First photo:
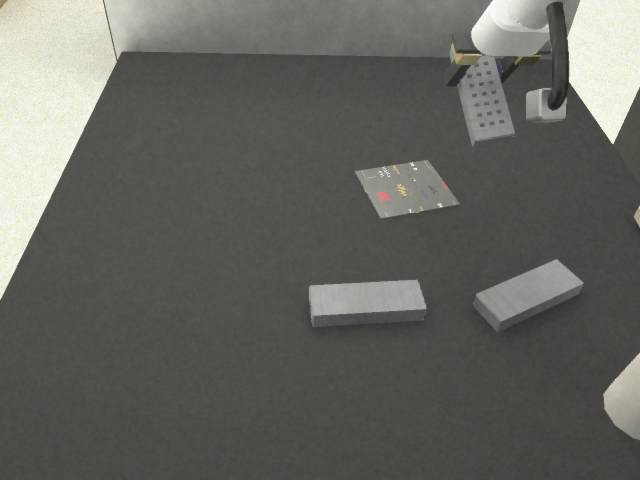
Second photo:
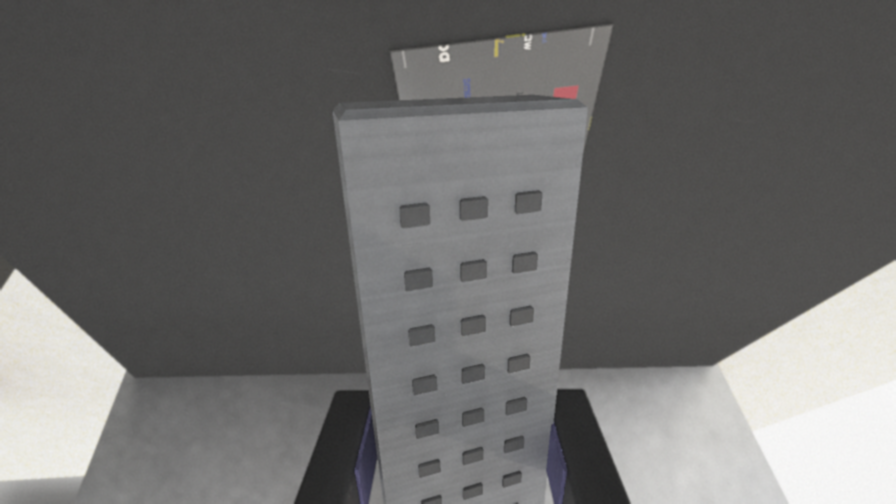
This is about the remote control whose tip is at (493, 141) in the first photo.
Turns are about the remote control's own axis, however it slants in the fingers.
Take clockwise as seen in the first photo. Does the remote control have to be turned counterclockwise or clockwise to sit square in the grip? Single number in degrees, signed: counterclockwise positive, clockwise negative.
-17.8
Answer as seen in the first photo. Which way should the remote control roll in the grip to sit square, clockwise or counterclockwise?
Clockwise
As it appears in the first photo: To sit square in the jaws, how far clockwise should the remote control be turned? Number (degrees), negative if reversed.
+17.8
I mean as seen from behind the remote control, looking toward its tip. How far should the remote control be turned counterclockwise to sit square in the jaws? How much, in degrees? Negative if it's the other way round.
+17.8
